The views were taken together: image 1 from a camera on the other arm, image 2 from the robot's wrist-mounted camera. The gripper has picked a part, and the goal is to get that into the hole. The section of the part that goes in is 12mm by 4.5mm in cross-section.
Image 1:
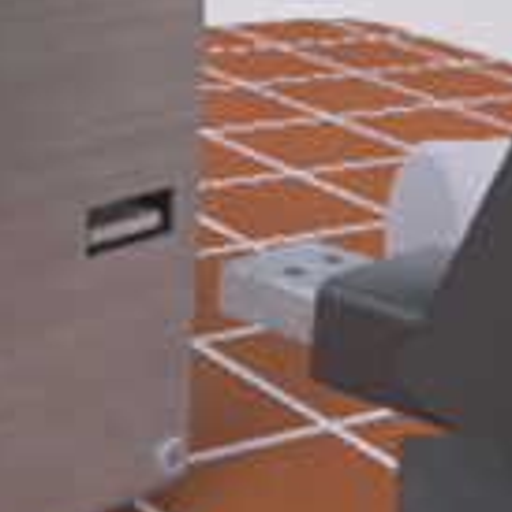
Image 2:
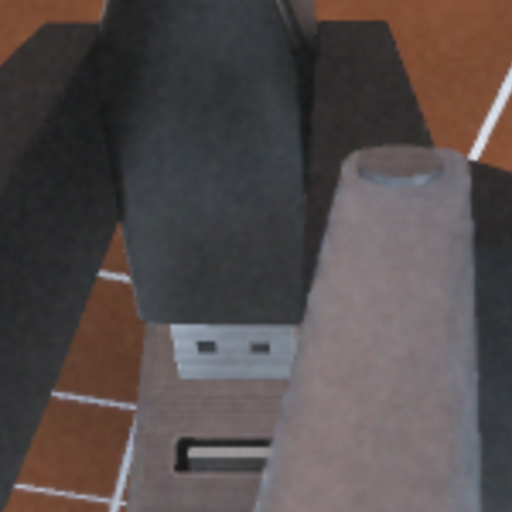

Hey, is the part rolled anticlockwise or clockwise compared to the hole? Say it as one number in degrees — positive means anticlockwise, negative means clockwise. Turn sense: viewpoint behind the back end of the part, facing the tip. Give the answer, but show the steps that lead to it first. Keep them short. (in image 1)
Across its tip, its midline runs from (259, 298) to (263, 249)
Matched to the hole, that would run from (259, 298) to (262, 249)
So it's rolled about 1° clockwise
Final answer: -1
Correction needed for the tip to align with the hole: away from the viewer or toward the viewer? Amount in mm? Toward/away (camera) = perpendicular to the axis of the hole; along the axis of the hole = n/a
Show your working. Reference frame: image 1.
Image 1: tip at (261, 274), hole at (130, 221)
Image 2: tip at (238, 363), hole at (228, 455)
Let g be the gap along the axis, d the offset away from image 1's camera, and s the offset downward in image 1
s ≈ 0.9 mm
In image 1 it looks 12.4 mm out along the axis: 0.75 g + 0.66 d = 12.4
In image 2 it looks 2.3 mm across the axis (right is positive): -0.84 d + 0.54 s = 2.3
Solving: g = 18.4 mm, d = -2.2 mm
Final answer: 2.2 mm away
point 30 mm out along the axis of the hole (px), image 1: (382, 302)
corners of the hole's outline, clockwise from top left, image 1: (85, 208), (174, 185), (173, 232), (85, 258)
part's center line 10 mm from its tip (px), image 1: (350, 303)
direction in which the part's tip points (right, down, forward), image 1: [-0.77, -0.36, 0.54]
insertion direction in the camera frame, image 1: [-0.77, -0.36, 0.54]
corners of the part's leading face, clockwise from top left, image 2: (182, 345), (296, 346), (295, 381), (179, 379)
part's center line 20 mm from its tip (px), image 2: (224, 234)
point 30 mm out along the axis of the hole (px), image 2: (206, 291)
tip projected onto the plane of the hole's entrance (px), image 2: (248, 455)
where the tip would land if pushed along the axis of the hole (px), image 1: (113, 225)
